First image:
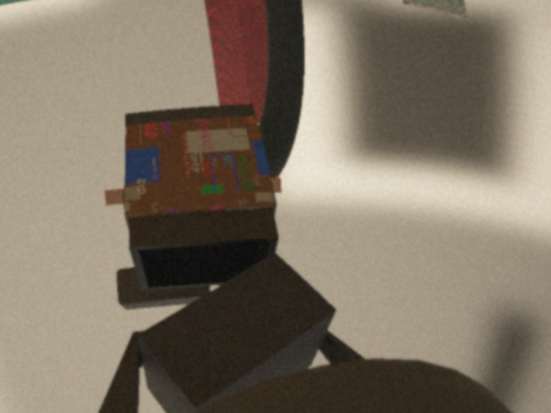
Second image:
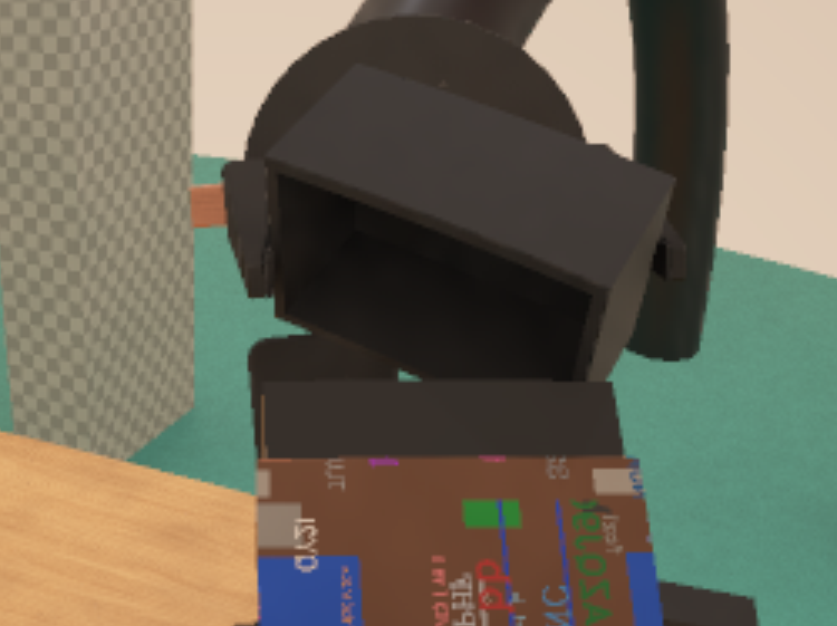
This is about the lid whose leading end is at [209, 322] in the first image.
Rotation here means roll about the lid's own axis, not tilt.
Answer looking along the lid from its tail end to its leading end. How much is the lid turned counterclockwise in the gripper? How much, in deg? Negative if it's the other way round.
+3
